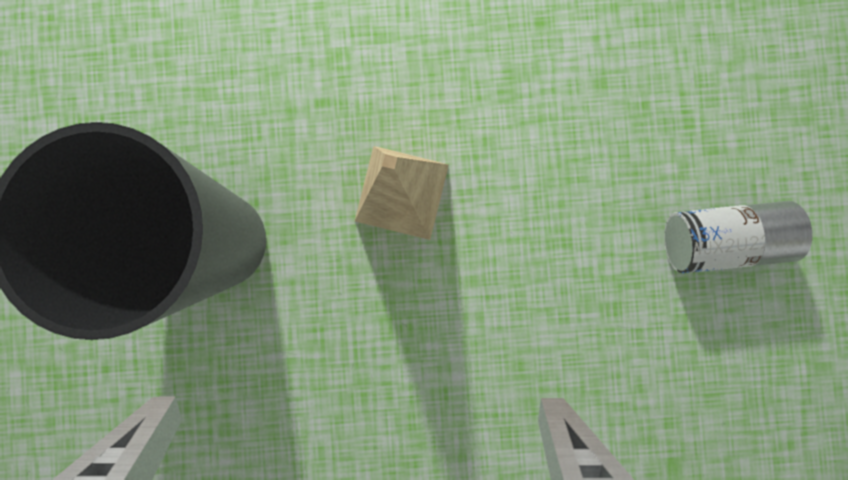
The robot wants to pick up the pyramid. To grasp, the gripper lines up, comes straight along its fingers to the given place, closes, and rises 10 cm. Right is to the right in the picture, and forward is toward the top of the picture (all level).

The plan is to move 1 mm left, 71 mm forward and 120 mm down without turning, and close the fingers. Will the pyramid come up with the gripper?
Yes
